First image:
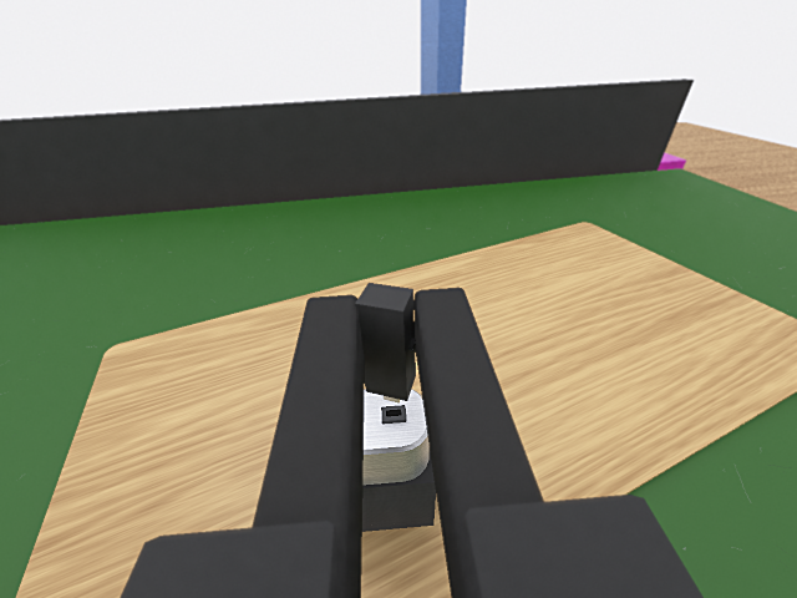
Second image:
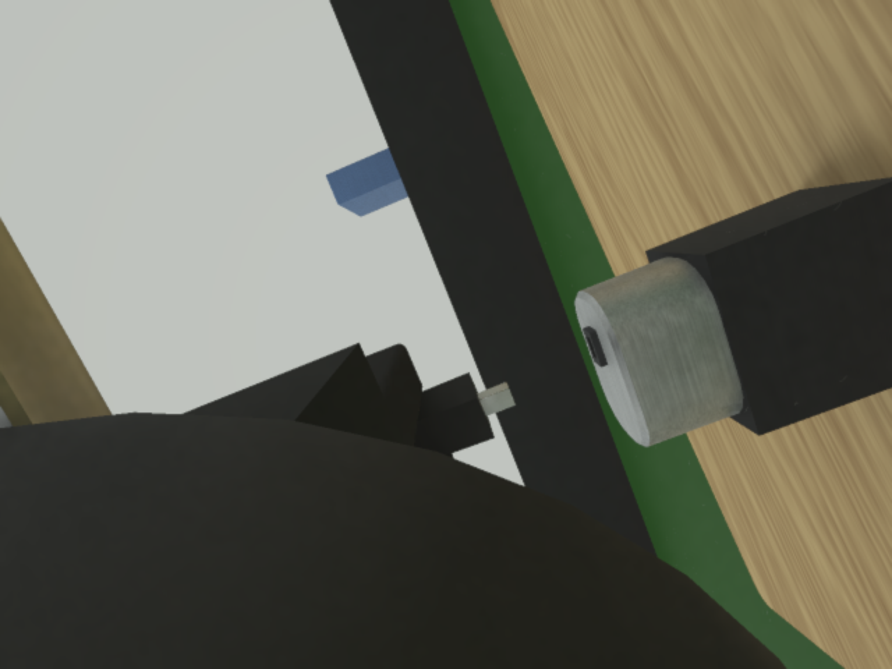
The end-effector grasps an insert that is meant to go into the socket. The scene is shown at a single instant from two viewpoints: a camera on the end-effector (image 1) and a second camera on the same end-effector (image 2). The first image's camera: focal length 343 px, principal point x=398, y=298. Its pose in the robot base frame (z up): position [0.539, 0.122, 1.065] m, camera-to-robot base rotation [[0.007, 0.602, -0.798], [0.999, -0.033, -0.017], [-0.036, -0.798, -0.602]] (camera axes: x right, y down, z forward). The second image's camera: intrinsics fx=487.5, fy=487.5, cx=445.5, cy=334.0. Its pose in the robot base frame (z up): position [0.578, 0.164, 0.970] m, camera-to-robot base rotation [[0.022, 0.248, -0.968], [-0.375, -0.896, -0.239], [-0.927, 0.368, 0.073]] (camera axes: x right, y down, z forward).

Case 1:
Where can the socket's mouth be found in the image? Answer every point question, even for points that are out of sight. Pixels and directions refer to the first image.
x=393, y=412
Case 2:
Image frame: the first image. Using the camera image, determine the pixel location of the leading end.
x=392, y=398
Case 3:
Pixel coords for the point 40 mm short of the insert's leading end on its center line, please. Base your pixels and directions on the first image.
x=385, y=303
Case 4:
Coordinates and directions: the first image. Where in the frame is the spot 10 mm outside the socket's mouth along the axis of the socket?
x=392, y=397
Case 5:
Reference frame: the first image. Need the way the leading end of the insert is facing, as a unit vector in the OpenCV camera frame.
[0.04, 0.80, 0.60]
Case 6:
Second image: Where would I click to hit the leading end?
x=510, y=393
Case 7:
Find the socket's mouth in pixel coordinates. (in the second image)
x=591, y=347
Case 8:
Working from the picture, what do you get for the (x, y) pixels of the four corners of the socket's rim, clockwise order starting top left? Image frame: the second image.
x=586, y=335, x=589, y=338, x=597, y=359, x=593, y=356
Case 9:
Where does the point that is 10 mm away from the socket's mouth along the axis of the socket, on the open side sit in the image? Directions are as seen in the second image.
x=555, y=361
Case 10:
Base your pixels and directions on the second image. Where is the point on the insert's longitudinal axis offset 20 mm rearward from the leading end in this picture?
x=434, y=422
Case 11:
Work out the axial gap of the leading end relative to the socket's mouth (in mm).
24.0 mm
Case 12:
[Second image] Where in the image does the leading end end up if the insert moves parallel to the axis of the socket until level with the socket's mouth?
x=604, y=357
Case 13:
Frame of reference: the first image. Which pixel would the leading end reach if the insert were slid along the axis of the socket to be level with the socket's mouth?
x=395, y=438
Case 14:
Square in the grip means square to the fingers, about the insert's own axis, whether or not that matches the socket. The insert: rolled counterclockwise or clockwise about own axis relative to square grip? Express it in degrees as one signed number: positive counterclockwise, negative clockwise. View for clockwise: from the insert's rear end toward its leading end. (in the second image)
-21
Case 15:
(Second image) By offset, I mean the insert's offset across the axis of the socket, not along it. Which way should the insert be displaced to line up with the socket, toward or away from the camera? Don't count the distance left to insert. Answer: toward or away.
away
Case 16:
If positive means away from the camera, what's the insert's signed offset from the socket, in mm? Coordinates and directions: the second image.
-10.4 mm
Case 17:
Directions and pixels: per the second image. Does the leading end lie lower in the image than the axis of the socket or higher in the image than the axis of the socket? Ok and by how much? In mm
Lower, 3.5 mm
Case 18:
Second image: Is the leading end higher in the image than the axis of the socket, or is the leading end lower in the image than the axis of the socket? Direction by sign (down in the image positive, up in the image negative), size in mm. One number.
3.5
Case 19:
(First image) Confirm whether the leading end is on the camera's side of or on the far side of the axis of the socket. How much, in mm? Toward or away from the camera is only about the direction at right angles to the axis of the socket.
Camera's side, 10.9 mm
